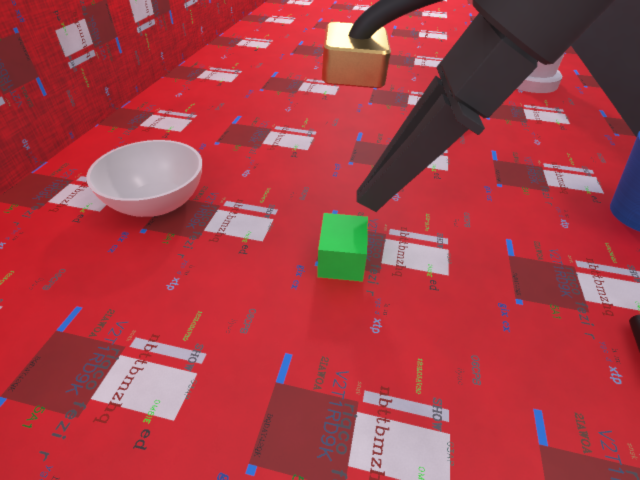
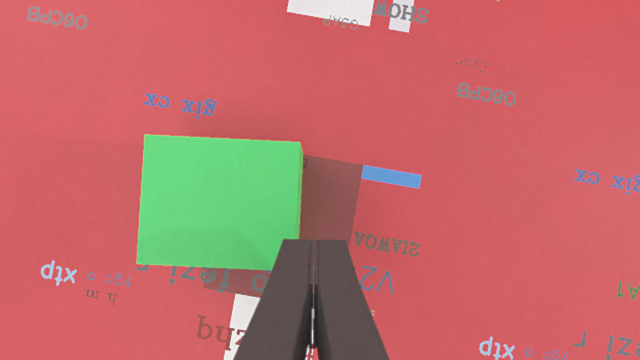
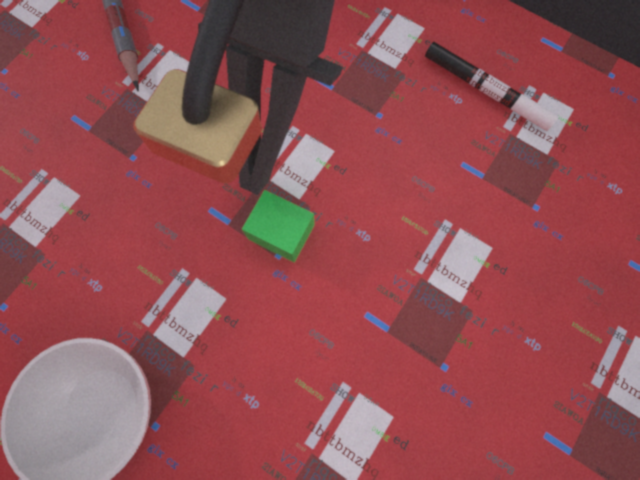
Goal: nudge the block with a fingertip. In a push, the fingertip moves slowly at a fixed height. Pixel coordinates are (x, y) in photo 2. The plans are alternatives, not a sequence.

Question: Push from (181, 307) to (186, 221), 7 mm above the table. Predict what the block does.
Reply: It slides, and turns clockwise by about 25° (seen from above).

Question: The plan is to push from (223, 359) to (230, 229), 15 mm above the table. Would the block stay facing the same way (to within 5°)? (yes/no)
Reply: yes

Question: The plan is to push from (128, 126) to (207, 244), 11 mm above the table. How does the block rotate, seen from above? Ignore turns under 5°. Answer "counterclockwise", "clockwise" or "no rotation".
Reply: counterclockwise
